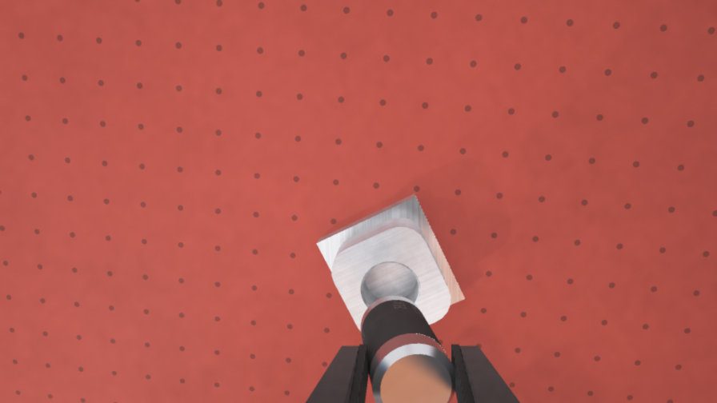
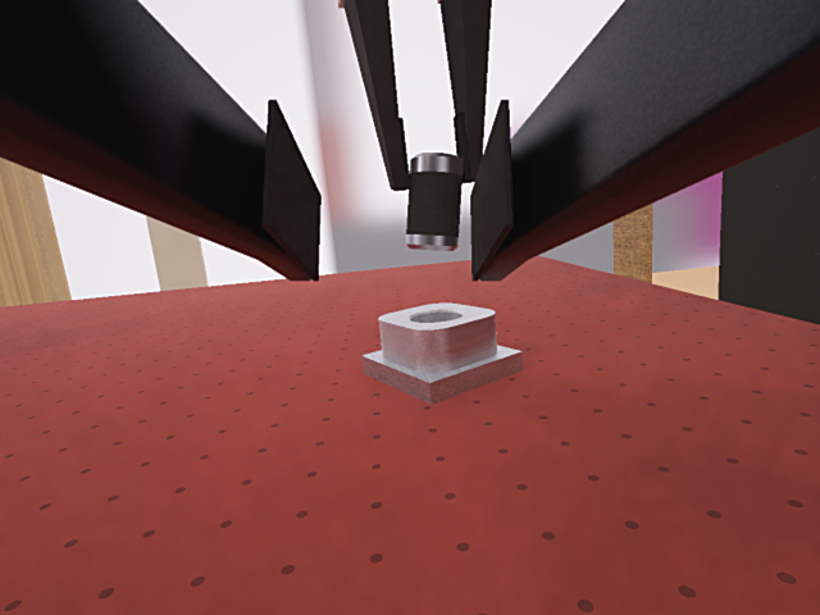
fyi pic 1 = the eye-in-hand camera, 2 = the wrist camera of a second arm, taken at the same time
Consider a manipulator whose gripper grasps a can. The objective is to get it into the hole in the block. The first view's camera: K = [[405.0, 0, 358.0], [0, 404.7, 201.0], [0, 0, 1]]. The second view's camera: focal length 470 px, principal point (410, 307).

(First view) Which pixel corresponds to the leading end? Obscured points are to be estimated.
(391, 324)
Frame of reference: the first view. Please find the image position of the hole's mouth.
(390, 290)
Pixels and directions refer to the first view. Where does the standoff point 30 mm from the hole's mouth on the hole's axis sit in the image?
(390, 321)
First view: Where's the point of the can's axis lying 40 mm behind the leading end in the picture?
(414, 384)
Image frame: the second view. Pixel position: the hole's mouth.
(436, 315)
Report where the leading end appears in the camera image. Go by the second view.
(431, 249)
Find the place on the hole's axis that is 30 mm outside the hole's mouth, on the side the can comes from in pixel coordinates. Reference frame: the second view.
(430, 252)
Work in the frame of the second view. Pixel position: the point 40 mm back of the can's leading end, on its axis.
(436, 160)
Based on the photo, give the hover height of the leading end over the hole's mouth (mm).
31.2 mm
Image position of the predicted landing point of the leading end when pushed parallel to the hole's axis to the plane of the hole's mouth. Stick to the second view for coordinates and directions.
(437, 315)
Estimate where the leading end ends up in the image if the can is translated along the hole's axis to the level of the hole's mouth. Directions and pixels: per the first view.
(391, 291)
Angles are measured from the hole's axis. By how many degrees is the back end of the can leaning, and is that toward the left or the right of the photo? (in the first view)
9°, toward the right.
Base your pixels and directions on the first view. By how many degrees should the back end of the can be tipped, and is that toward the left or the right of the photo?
9°, toward the left.
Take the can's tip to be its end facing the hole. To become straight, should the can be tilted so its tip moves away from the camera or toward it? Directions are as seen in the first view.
It should be tilted so its tip moves toward the camera.
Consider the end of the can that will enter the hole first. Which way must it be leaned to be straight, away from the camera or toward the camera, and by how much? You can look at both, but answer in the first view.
Toward the camera, 3°
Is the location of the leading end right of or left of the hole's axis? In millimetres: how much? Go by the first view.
right, 0.3 mm
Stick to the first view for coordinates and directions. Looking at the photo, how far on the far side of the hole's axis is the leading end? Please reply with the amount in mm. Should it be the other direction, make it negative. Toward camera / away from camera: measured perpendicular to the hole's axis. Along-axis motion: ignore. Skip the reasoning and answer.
0.6
